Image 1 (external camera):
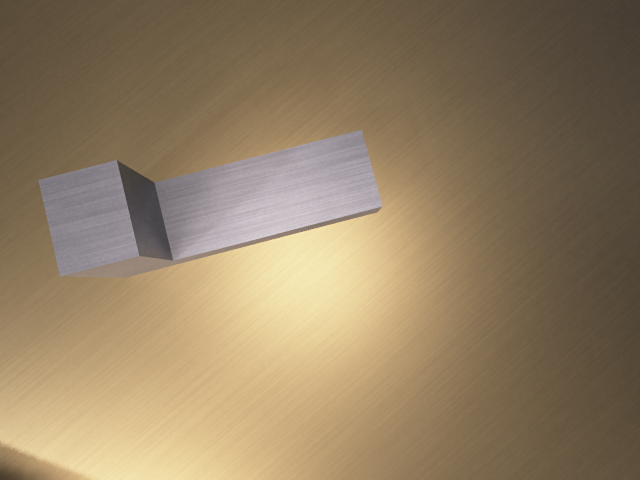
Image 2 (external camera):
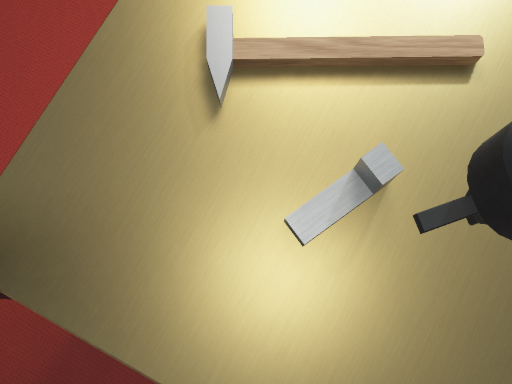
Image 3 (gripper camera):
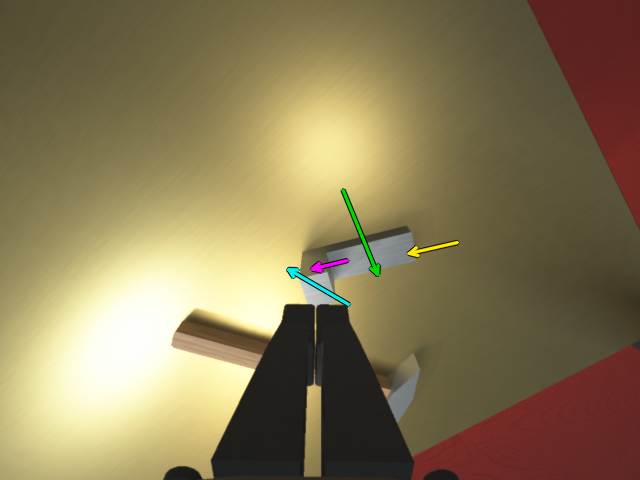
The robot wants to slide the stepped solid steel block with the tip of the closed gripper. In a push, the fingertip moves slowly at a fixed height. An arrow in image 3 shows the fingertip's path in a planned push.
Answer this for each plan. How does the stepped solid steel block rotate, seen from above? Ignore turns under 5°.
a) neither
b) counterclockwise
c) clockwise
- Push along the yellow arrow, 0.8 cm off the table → a
